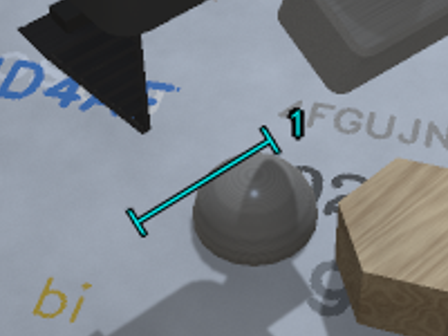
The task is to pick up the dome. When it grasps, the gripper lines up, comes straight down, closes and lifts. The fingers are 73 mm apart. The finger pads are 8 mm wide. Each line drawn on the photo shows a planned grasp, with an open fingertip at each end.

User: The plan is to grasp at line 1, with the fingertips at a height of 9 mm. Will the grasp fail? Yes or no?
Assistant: Yes
